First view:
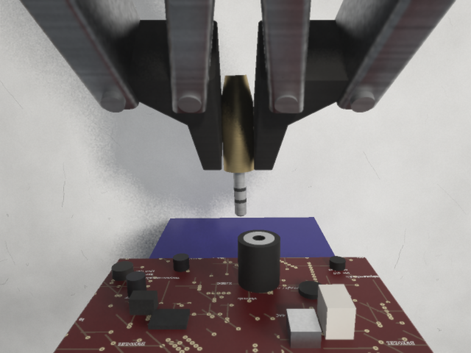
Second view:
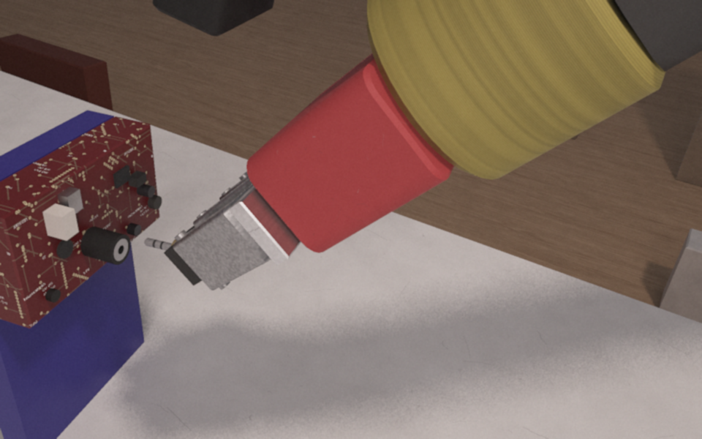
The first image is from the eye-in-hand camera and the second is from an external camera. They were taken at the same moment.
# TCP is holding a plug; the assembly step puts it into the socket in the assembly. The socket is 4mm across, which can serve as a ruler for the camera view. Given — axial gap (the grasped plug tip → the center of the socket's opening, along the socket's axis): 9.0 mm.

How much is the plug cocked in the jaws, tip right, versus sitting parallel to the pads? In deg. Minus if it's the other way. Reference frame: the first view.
2
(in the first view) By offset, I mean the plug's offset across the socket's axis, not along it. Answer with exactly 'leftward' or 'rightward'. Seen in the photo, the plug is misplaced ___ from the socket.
leftward
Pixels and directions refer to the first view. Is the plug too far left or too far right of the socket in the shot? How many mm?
Left, 5.4 mm
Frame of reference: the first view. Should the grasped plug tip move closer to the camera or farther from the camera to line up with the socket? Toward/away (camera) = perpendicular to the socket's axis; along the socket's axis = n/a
Farther
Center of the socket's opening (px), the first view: [258, 238]
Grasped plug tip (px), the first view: [240, 214]
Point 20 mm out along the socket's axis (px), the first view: [259, 175]
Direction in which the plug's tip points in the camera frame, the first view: [0.04, 0.96, 0.28]
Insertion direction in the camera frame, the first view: [0.01, 0.97, 0.25]
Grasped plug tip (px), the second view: [146, 241]
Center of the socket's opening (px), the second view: [120, 249]
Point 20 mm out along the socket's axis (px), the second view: [162, 261]
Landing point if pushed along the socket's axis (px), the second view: [127, 236]
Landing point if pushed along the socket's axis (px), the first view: [241, 242]
